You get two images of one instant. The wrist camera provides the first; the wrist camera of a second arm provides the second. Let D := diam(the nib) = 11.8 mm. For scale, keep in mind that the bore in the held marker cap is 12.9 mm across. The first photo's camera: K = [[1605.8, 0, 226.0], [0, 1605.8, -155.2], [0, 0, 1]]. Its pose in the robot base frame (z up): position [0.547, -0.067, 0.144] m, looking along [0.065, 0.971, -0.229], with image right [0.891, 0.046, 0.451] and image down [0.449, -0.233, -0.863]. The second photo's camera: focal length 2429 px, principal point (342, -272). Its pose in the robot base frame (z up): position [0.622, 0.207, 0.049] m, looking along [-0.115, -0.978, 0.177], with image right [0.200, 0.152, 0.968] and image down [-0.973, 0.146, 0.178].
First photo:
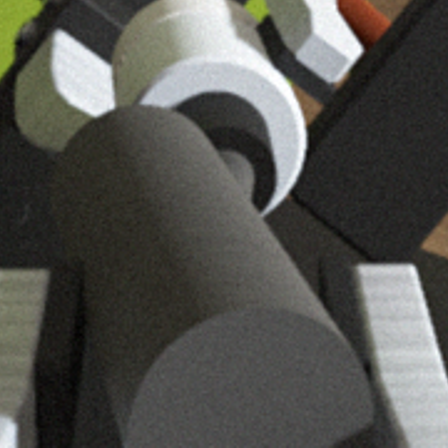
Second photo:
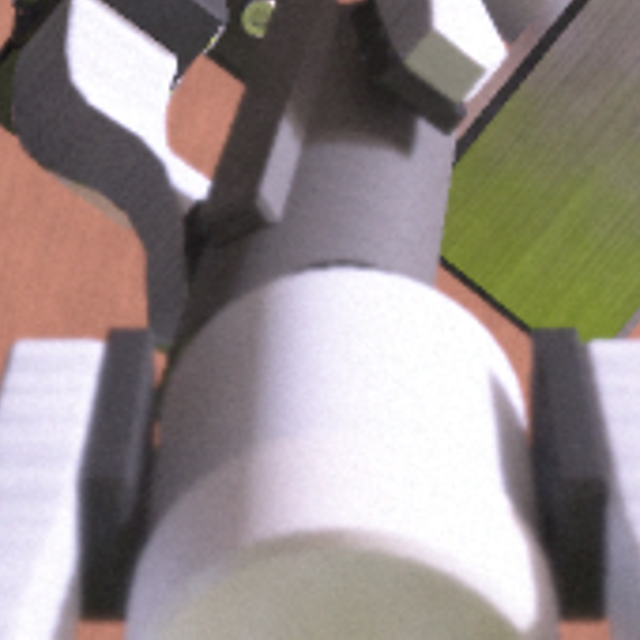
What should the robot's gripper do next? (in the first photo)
Tilt the held marker cap's rear end 6° left and 2° away from the camera, pivoting on its leading end. Shift the held marker cap 8 mm right and 4 mm away from the camera. Then push it straight on.
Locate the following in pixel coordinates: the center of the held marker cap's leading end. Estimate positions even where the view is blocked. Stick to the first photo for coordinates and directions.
(136, 186)
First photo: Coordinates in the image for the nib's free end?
(230, 204)
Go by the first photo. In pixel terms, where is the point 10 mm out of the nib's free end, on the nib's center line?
(242, 247)
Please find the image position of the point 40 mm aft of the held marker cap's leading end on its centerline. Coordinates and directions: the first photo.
(223, 368)
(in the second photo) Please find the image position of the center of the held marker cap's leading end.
(283, 418)
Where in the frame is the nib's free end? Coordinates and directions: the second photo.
(342, 296)
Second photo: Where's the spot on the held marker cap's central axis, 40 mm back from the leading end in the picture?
(351, 140)
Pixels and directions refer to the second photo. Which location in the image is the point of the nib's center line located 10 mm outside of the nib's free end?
(342, 226)
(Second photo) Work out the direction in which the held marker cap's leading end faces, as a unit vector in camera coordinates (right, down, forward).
[-0.11, 0.26, -0.96]
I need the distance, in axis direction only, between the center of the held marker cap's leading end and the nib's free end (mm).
1 mm
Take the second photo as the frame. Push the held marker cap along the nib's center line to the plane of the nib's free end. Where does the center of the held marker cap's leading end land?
(282, 427)
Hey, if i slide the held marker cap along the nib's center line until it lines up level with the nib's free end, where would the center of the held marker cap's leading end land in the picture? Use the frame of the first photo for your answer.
(135, 182)
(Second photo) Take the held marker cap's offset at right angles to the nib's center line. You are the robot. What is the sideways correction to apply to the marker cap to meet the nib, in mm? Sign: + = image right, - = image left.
+3 mm
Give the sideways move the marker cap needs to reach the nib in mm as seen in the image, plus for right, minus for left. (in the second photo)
+3 mm
